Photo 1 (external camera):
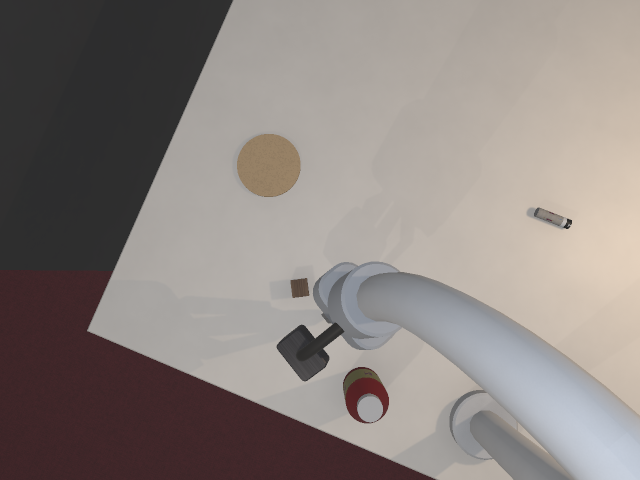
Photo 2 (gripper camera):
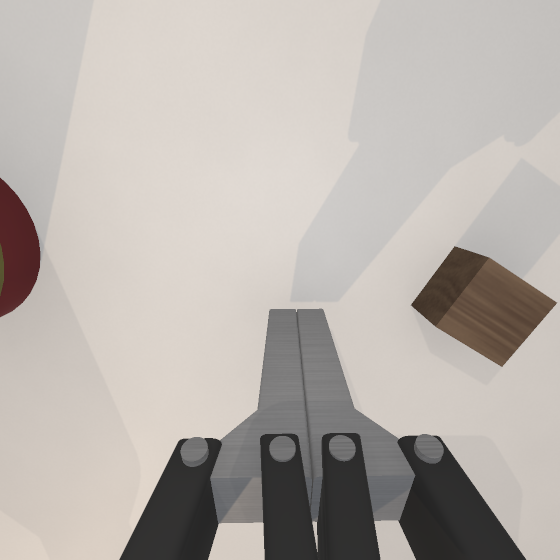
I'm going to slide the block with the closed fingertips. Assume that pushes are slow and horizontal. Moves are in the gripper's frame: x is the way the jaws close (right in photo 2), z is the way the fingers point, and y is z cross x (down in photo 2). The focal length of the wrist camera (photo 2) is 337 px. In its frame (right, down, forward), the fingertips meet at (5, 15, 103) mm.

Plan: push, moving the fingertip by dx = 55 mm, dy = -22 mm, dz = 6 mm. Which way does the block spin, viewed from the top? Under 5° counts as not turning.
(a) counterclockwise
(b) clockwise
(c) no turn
b
